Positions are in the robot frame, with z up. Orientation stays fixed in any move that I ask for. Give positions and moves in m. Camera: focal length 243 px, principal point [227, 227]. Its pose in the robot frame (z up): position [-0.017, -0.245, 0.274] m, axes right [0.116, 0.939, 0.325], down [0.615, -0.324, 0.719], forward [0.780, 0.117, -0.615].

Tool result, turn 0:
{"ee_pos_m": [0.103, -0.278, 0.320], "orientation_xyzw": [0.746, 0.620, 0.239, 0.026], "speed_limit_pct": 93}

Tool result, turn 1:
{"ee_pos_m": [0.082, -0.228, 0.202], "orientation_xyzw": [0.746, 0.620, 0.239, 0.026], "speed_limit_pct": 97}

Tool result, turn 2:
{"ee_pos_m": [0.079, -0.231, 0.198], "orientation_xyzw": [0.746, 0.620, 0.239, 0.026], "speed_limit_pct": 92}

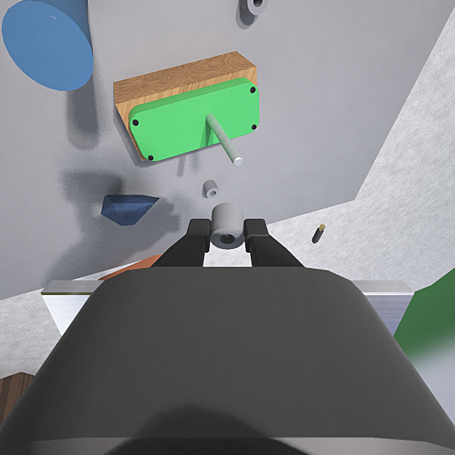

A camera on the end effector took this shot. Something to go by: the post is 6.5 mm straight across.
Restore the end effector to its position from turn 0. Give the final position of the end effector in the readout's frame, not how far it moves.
[0.103, -0.278, 0.320]

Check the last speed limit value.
92%

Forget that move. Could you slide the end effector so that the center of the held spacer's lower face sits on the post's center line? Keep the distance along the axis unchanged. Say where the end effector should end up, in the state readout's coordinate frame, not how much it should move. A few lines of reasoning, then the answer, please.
Now at [0.079, -0.231, 0.198]
Move by [-0.003, 0.019, 0.000]
x: 0.079 - 0.003 = 0.076
y: -0.231 + 0.019 = -0.212
z: 0.198 + 0.000 = 0.198
So: [0.076, -0.212, 0.198]
